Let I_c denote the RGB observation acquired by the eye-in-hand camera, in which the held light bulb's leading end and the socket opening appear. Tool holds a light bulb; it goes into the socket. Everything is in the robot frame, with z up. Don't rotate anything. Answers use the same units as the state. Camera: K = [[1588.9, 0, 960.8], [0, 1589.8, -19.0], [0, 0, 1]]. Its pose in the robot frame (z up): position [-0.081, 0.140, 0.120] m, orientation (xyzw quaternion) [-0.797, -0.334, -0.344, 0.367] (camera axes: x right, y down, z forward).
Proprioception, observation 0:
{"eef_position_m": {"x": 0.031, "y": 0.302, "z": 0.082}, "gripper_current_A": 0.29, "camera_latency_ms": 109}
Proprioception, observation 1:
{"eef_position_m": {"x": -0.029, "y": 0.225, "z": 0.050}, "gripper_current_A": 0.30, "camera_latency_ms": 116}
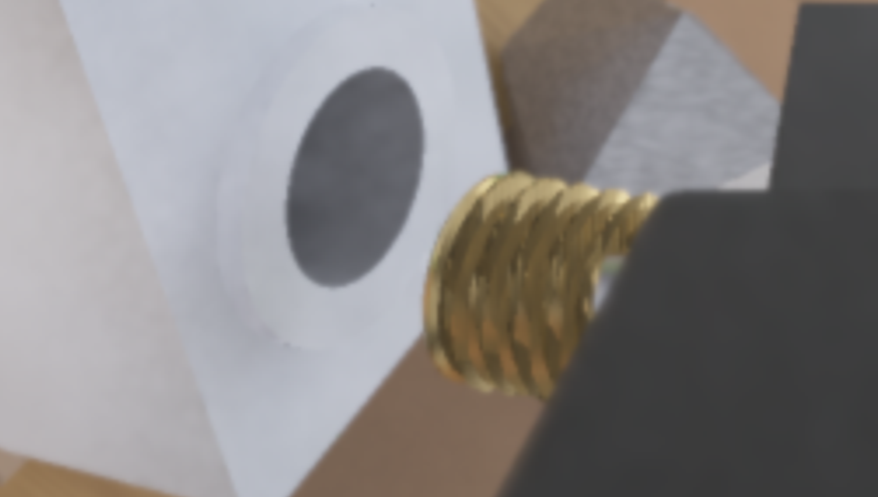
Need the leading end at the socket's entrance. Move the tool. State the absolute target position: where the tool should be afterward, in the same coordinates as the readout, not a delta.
{"x": -0.038, "y": 0.232, "z": 0.038}
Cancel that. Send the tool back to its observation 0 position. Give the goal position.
{"x": 0.031, "y": 0.302, "z": 0.082}
